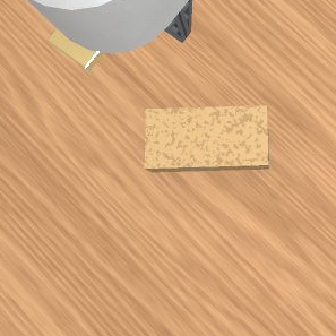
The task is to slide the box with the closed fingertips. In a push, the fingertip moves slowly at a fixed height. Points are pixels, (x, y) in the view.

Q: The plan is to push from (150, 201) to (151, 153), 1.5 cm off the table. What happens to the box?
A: It slides, and turns clockwise by about 15° (seen from above).
